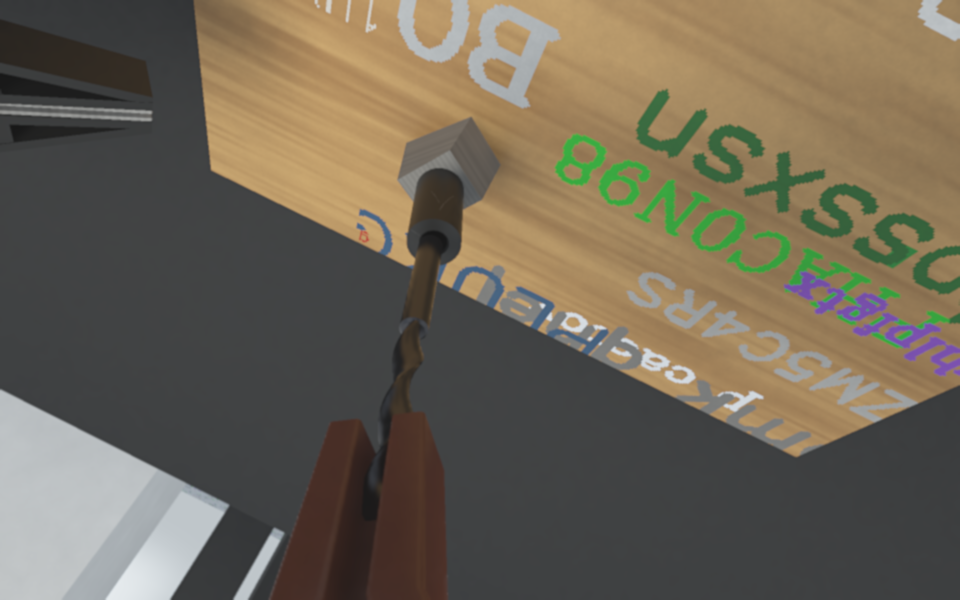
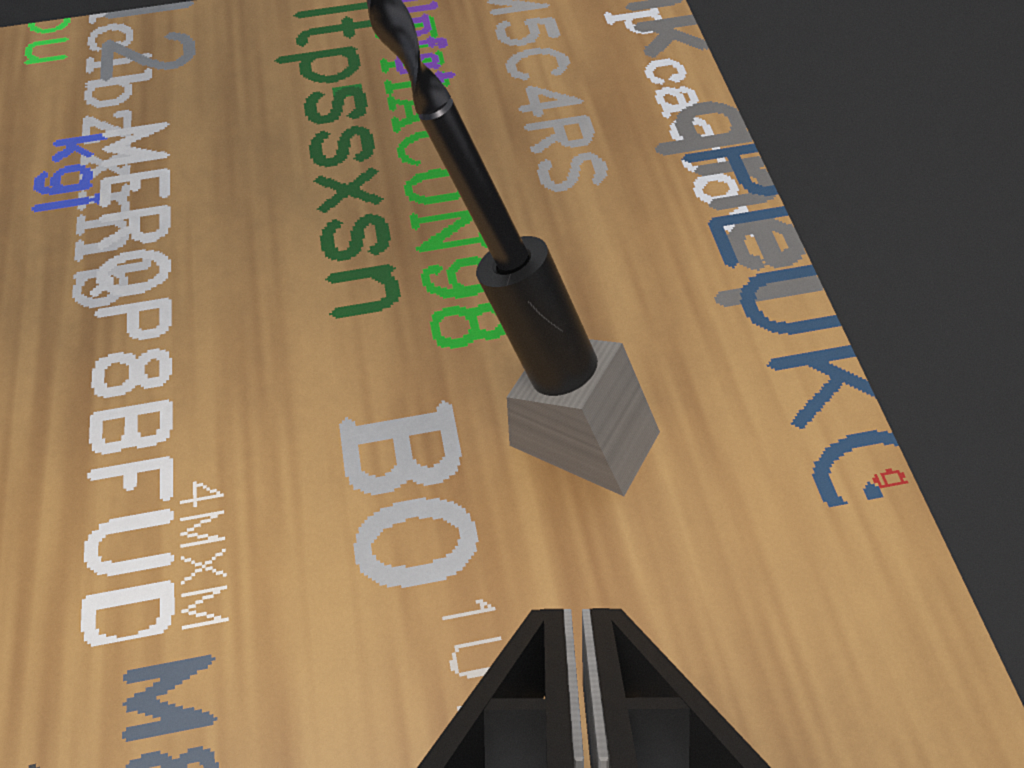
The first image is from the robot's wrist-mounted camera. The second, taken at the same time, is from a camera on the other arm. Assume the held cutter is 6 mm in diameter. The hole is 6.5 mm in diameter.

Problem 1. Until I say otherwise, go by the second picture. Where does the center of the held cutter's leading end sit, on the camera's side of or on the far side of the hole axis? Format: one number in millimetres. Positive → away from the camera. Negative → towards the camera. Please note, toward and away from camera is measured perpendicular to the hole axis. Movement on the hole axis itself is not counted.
-0.7
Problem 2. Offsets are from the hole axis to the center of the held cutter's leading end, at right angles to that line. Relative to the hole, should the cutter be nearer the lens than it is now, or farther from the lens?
Farther
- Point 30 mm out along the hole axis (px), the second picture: (443, 119)
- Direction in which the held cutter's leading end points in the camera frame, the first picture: [0.04, -0.59, 0.80]
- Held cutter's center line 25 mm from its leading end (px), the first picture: (418, 304)
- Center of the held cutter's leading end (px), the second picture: (513, 260)
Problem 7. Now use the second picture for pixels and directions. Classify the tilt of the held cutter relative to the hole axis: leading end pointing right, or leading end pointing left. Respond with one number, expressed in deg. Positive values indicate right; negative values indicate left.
1
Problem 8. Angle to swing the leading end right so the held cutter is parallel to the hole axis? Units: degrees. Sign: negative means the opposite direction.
-1
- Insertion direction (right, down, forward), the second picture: [0.36, 0.68, 0.63]
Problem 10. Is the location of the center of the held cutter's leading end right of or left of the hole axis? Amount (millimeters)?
0.3 mm right
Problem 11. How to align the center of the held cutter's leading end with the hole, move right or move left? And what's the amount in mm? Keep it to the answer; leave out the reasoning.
0.3 mm left
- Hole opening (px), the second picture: (511, 260)
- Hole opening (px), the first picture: (433, 243)
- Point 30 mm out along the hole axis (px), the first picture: (424, 321)
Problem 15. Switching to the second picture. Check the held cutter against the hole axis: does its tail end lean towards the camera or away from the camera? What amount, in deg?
2° towards
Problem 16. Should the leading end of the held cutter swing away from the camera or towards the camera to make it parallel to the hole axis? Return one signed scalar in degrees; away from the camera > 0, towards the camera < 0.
-2
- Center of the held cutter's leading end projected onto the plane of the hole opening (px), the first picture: (431, 243)
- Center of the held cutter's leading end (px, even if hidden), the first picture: (430, 244)
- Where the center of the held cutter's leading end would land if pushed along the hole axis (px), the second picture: (514, 262)
